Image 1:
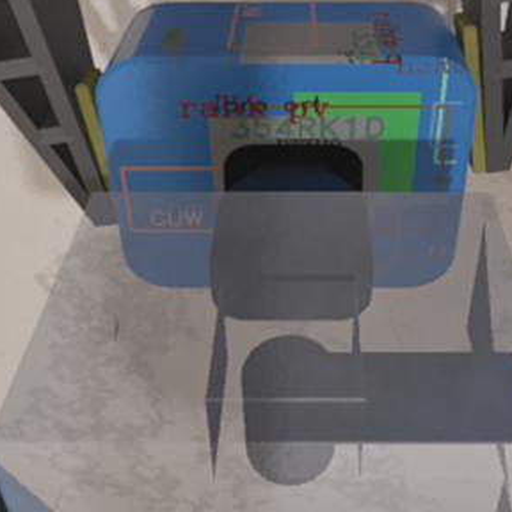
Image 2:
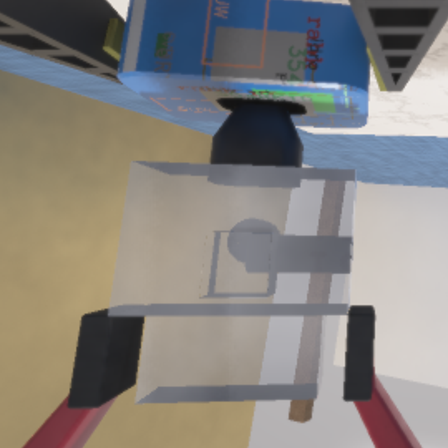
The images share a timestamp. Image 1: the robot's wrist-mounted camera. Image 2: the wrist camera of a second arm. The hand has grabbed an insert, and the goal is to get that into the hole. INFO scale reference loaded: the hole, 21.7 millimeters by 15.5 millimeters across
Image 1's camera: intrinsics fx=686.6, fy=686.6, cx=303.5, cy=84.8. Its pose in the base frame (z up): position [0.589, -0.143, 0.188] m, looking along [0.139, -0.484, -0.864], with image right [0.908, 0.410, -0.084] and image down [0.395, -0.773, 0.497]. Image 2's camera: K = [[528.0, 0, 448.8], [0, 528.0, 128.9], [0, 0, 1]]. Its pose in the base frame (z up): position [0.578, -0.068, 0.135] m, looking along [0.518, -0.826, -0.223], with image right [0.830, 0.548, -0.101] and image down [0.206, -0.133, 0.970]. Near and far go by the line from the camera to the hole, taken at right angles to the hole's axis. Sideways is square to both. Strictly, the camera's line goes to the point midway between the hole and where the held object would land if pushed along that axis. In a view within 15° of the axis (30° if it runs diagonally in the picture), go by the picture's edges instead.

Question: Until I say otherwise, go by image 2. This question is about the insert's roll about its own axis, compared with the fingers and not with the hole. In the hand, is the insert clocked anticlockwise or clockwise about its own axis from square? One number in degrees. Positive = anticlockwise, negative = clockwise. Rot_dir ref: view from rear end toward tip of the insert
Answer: 0
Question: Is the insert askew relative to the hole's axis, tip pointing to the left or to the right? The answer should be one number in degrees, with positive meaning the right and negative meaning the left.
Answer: 0
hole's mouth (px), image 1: (293, 185)
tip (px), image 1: (293, 186)
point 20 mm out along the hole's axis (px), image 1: (291, 280)
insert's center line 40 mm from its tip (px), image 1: (288, 425)
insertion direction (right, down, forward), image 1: [0.00, -0.49, 0.87]
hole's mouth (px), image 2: (263, 107)
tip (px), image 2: (263, 108)
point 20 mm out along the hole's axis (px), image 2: (255, 183)
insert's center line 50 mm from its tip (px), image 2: (243, 310)
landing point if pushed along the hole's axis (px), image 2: (263, 107)
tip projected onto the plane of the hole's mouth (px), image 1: (293, 185)
